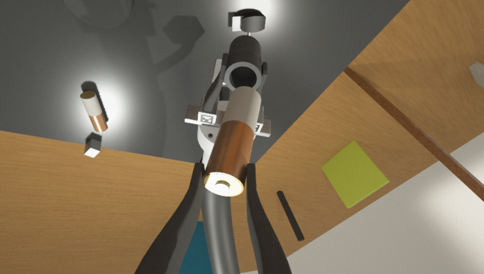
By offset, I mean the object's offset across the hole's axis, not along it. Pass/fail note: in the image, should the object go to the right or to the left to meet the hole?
To the left
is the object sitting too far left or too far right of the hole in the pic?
too far right
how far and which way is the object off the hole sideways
3.1 mm right
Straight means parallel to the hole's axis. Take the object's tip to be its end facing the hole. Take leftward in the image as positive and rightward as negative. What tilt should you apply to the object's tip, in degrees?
7°
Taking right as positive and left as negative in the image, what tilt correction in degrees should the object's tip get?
-7°
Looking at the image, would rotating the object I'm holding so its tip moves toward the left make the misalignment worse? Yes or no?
No
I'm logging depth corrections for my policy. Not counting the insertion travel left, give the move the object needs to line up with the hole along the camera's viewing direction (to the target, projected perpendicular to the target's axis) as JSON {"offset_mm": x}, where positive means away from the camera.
{"offset_mm": 2.8}
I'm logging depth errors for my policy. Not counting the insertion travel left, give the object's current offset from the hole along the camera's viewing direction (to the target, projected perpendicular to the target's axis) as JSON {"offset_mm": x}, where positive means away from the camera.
{"offset_mm": -2.8}
